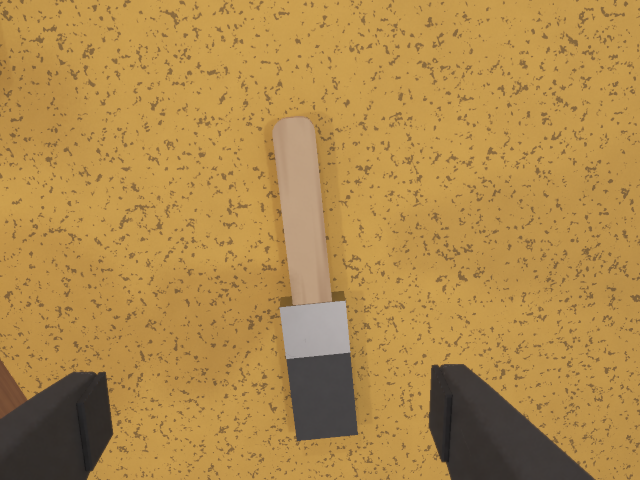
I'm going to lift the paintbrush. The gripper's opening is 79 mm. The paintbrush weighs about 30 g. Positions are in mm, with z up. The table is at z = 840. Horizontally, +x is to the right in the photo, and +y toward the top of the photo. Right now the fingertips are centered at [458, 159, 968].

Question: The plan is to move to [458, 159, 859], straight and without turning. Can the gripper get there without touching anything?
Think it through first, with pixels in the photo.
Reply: Path of the gripper's tip: [270, 399] to [286, 265]
Height above the table: 128 mm to 19 mm
Nothing is in the way.
Answer: Yes

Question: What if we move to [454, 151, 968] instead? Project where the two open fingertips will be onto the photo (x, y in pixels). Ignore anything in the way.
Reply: [97, 432] and [412, 425]
